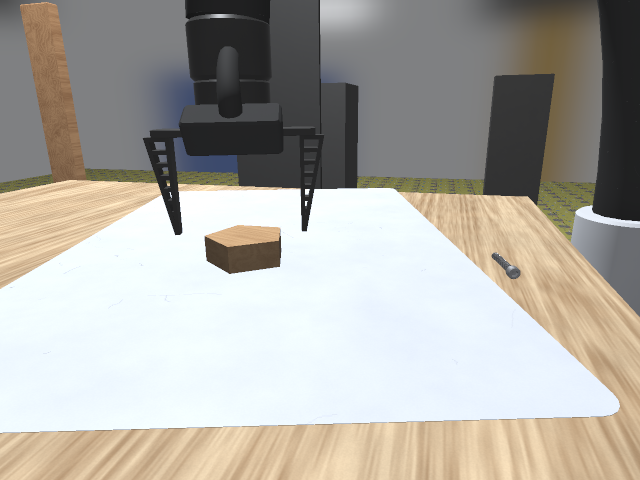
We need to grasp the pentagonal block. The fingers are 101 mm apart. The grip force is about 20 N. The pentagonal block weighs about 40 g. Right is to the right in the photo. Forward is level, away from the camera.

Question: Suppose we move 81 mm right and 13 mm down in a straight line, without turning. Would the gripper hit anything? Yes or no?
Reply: Yes
